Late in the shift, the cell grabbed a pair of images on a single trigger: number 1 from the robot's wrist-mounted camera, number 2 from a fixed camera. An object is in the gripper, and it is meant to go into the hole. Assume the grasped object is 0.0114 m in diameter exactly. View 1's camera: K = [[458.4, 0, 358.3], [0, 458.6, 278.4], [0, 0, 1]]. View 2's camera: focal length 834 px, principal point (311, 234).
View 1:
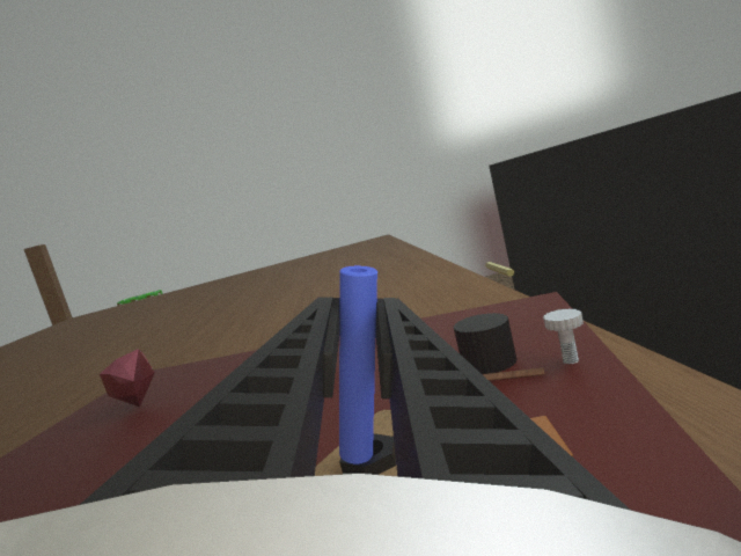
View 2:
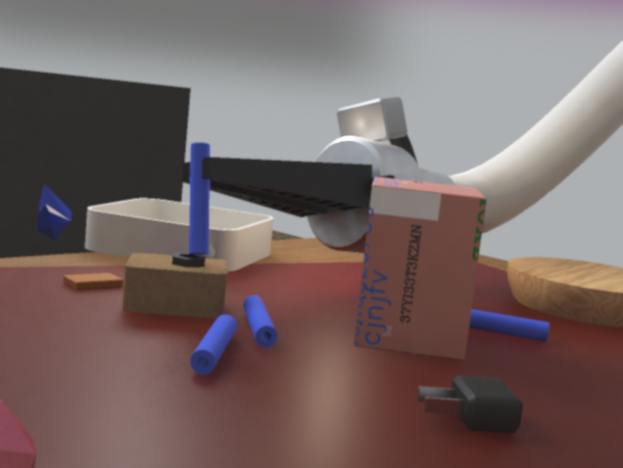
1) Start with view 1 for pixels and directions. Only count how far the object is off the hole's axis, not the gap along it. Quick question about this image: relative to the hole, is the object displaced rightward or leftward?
It's displaced leftward.
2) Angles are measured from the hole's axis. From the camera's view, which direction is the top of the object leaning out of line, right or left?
Right
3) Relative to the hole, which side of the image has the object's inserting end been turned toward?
Left
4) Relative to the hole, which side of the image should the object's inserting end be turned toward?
Right
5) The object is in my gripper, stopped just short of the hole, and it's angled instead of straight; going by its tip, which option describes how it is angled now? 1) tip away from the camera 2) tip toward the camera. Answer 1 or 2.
1
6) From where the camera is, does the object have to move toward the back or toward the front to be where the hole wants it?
back
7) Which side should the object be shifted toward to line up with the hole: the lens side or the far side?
the far side
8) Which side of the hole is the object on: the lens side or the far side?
the lens side
